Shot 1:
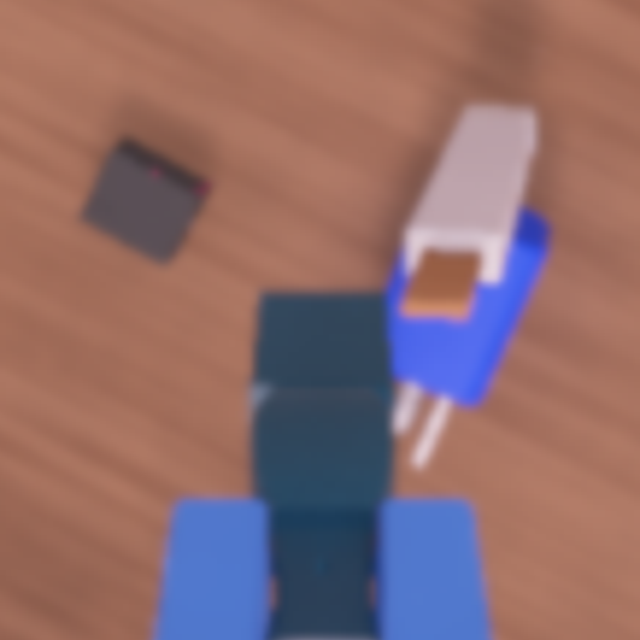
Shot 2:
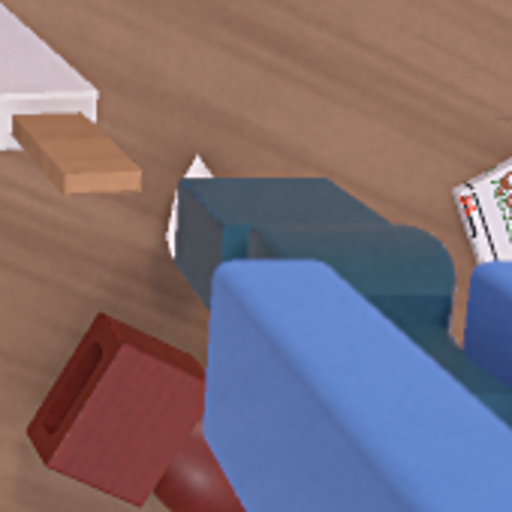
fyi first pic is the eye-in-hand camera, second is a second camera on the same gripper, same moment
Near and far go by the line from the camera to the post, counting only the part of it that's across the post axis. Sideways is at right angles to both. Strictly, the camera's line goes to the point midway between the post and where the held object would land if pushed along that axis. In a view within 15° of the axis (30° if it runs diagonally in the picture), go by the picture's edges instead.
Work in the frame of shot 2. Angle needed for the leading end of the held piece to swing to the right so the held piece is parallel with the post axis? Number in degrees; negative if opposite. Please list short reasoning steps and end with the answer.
Leading end at (250, 222)
10 mm back along its center line: (272, 243)
If it were straight, that would be at (289, 256)
The difference has a component of 16.8 px to the left
At about 9.58 px/mm, that's 16.8 / 9.58 = 1.8 mm
Its back end leans asin(1.8 / 10) = 10° that way, so its leading end points to the right
Answer: -10

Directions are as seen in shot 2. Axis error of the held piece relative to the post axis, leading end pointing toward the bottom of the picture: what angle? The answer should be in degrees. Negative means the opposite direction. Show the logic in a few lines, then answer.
Leading end at (250, 222)
10 mm back along its center line: (272, 243)
If it were straight, that would be at (289, 256)
The difference has a component of 13.3 px toward the top of the picture
At about 9.55 px/mm, that's 13.3 / 9.55 = 1.4 mm
Its back end leans asin(1.4 / 10) = 8° that way, so its leading end points toward the bottom of the picture
Answer: 8

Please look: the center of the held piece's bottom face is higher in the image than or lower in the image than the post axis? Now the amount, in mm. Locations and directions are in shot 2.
lower, 1.0 mm

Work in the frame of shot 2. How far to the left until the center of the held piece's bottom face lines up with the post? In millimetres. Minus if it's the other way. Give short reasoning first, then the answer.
Leading end at (250, 222), post at (105, 185)
Gap along the axis ≈ 11.3 mm
Pushed straight on, it lands at (212, 188)
Its miss has a component of 108.1 px to the right
Scale that way ≈ 8.73 px/mm
Offset = 108.1 / 8.73 = 12.4 mm
Answer: 12.4
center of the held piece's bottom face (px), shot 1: (322, 324)
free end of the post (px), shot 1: (433, 309)
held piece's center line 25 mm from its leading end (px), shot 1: (322, 428)
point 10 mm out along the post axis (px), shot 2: (134, 216)
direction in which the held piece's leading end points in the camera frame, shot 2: [0.00, -0.31, 0.95]
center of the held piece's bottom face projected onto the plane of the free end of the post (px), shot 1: (338, 296)
